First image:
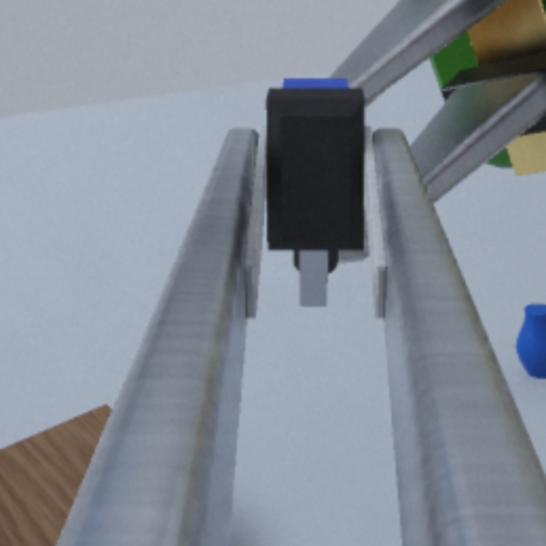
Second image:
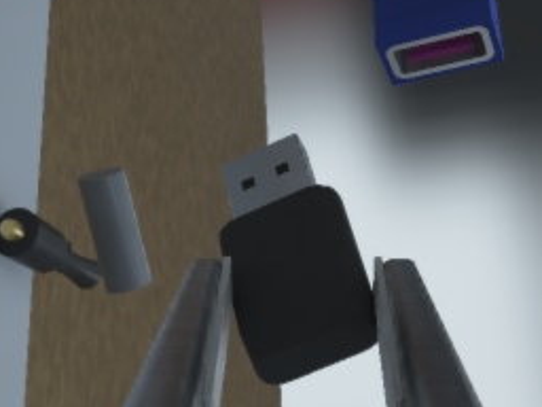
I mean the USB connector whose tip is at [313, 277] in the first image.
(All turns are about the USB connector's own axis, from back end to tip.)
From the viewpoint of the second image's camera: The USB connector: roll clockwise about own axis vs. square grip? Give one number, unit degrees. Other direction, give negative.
-22

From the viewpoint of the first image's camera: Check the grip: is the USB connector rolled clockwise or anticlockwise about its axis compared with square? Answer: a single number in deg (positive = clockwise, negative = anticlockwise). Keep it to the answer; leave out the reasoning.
22

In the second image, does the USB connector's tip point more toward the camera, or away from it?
away
